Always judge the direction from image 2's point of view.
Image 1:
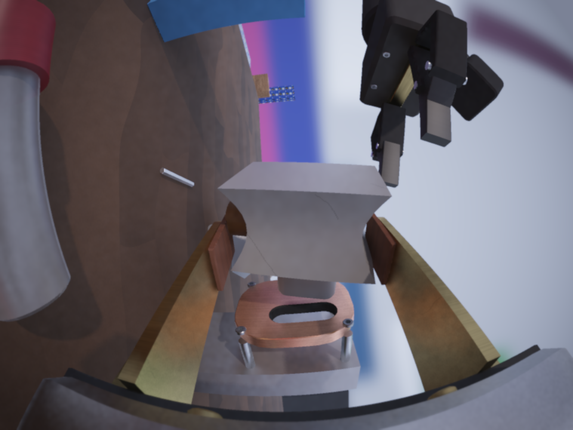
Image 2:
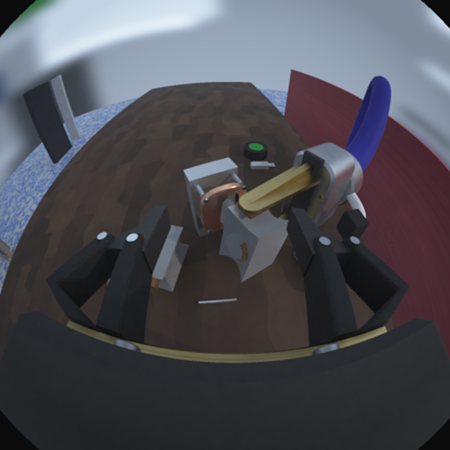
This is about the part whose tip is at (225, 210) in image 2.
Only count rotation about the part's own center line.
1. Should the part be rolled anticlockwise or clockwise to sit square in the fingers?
Anticlockwise
